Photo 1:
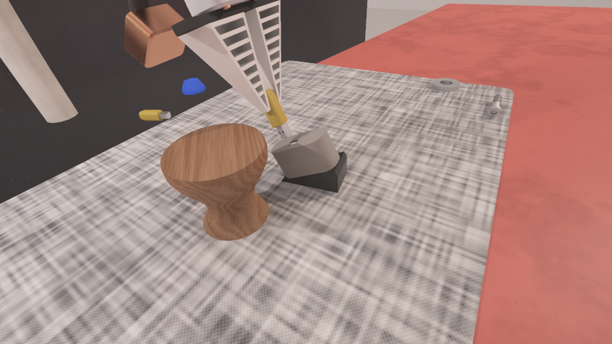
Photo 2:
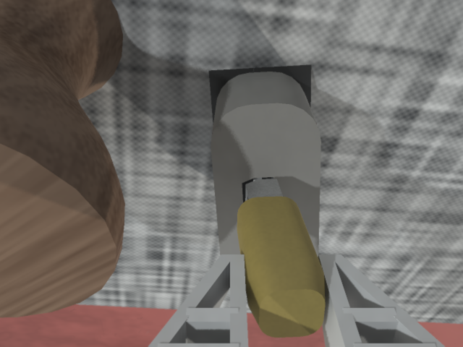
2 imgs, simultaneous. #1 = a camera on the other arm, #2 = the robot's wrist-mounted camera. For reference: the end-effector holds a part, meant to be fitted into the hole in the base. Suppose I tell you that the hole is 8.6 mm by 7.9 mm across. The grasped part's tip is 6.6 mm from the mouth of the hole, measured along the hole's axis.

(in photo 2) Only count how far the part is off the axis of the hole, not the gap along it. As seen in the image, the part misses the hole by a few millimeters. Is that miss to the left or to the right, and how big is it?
To the right, 1 mm
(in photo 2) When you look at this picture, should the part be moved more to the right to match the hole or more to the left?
left
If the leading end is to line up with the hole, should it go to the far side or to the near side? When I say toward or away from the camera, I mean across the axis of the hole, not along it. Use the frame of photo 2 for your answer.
far side
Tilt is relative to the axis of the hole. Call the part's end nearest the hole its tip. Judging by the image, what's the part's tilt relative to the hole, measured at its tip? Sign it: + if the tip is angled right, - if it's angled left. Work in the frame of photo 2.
-5°
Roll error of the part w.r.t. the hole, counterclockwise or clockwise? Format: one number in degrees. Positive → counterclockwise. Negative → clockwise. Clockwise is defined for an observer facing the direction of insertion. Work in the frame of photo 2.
-4
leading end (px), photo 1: (286, 136)
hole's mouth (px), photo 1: (293, 142)
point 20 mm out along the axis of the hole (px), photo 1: (281, 122)
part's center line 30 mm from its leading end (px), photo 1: (270, 104)
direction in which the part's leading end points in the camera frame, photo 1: [0.42, 0.83, 0.37]
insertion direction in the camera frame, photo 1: [0.45, 0.78, 0.43]
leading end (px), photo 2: (260, 193)
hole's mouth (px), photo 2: (258, 192)
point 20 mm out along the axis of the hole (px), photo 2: (261, 237)
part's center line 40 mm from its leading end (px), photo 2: (291, 311)
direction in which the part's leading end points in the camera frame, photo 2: [-0.07, -0.43, 0.90]
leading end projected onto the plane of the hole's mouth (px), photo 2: (259, 180)
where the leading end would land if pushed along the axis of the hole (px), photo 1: (290, 143)
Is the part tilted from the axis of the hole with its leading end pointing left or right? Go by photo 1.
left
